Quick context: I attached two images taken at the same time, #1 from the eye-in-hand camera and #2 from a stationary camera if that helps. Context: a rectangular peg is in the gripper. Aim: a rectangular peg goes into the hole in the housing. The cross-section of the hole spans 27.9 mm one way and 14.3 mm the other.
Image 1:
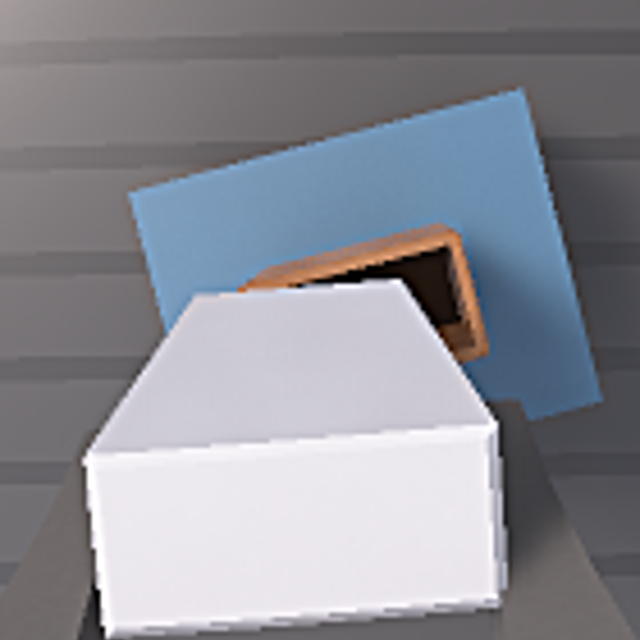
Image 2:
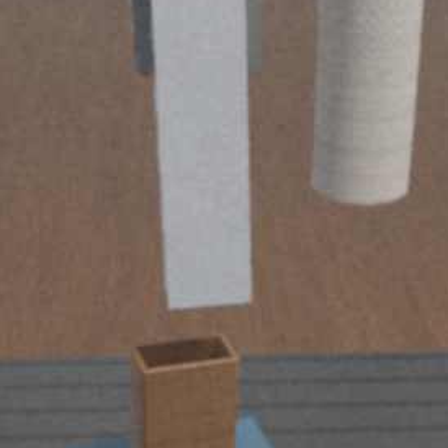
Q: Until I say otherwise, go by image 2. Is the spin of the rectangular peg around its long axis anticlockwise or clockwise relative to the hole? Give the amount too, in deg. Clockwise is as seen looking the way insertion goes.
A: 10° clockwise
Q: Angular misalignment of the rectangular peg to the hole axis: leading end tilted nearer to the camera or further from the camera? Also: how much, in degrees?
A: 1° nearer
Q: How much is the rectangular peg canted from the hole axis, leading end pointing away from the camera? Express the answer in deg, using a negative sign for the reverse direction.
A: -1
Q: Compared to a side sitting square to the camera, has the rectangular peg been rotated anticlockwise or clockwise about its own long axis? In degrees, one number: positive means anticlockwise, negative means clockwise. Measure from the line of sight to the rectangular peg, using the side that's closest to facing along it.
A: 6
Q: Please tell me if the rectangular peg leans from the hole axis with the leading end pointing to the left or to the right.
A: right
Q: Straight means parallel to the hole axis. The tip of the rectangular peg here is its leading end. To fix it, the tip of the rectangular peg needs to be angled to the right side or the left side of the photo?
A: It needs to be angled to the left side.
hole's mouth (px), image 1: (363, 321)
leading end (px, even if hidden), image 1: (301, 333)
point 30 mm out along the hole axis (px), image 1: (360, 343)
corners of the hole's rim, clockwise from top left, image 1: (249, 296), (449, 244), (476, 346), (277, 398)
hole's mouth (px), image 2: (184, 351)
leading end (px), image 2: (208, 299)
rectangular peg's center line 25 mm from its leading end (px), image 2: (205, 224)
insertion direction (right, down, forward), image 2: [-0.04, 0.87, 0.49]
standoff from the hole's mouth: 18.5 mm
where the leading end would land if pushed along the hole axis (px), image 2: (207, 351)
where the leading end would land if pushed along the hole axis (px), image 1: (308, 321)
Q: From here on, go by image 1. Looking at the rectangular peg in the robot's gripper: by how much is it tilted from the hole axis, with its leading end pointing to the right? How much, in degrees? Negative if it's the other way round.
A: -3
